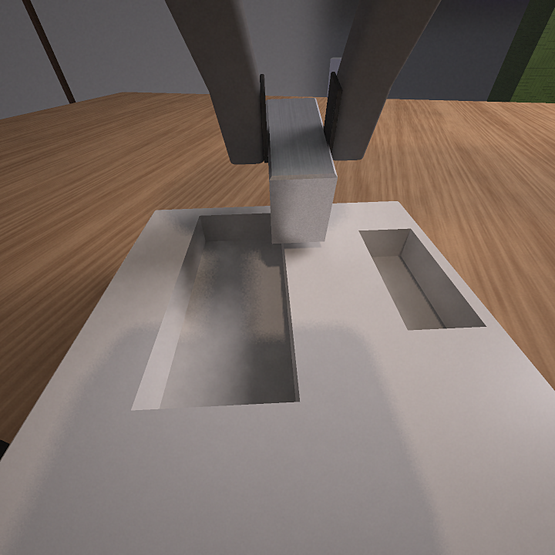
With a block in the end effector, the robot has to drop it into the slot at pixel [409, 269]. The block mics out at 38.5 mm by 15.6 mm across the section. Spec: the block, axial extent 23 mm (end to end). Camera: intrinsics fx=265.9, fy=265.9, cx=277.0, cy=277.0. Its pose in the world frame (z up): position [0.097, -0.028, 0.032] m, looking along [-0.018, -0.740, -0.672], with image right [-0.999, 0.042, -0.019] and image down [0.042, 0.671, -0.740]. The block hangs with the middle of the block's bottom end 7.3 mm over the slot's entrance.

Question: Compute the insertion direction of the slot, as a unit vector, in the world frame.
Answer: [0.00, 0.00, -1.00]

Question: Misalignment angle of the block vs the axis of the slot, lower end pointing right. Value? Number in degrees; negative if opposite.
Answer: -4

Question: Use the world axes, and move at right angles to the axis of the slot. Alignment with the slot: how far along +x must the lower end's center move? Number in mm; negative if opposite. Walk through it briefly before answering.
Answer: Move right ≈ 37.7 mm, along [-0.95, 0.32, 0.00]
Move to the far side ≈ -18.1 mm, along [-0.32, -0.95, 0.00]
x: 37.7 × -0.95 + -18.1 × -0.32 = -30.0 mm
So: -30.0

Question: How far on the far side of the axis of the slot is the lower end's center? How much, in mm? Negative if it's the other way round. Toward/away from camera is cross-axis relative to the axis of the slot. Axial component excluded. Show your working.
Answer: Lower end at (293, 200), slot at (409, 269)
Gap along the axis ≈ 7.3 mm
Pushed straight in, it lands at (292, 219)
Its miss has a component of 32.1 px to the far side
Scale that way ≈ 1.78 px/mm
Offset = 32.1 / 1.78 = 18.0 mm
So: 18.0

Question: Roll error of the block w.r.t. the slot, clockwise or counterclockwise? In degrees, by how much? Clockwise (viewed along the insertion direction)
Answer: 0°

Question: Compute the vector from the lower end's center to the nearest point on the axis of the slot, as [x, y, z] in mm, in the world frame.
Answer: [-30.0, 29.1, 0.0]

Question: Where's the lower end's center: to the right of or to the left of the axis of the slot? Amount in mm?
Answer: left, 37.7 mm

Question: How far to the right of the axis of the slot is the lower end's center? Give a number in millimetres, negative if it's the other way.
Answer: -37.7

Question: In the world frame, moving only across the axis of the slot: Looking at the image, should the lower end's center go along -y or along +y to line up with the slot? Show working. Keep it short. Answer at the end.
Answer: Move right ≈ 37.7 mm, along [-0.95, 0.32, 0.00]
Move to the far side ≈ -18.1 mm, along [-0.32, -0.95, 0.00]
y: 37.7 × 0.32 + -18.1 × -0.95 = 29.3 mm
So: +y

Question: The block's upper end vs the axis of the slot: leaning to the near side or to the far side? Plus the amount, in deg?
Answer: near side, 14°

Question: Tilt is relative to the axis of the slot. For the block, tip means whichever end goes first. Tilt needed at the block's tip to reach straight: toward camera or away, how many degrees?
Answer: Toward, 14°

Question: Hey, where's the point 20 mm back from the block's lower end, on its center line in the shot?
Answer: (295, 142)

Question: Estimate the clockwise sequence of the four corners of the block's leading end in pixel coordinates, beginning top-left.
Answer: (270, 167), (308, 166), (321, 241), (274, 243)

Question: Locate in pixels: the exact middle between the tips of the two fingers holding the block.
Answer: (296, 152)

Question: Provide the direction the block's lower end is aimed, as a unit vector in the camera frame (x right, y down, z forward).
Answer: [0.01, 0.55, 0.83]

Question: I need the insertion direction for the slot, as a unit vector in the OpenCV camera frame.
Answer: [0.02, 0.74, 0.67]

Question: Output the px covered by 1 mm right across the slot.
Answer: 3.9

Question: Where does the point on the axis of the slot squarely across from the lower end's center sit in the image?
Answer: (418, 247)
